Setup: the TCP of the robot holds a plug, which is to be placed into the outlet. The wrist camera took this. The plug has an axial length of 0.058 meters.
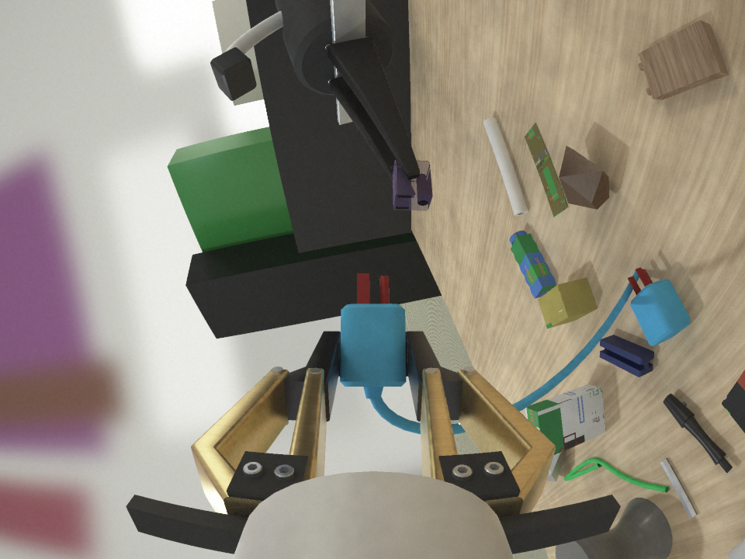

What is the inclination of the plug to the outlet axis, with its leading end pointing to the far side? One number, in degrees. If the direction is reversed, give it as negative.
-2
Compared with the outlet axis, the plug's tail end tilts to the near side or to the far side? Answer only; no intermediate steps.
far side
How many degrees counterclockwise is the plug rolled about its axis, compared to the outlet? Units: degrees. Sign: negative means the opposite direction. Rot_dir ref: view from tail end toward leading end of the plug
3
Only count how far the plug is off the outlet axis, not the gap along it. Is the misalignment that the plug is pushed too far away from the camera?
Yes
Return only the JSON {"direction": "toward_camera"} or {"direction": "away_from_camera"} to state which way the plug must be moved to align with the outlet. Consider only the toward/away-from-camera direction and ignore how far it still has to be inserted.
{"direction": "toward_camera"}
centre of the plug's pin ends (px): (373, 276)
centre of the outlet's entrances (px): (412, 202)
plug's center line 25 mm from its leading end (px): (373, 322)
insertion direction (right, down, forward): [0.00, -0.95, 0.31]
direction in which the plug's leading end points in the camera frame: [0.00, -0.96, 0.28]
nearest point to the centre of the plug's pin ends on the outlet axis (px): (415, 270)
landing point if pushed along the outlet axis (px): (373, 210)
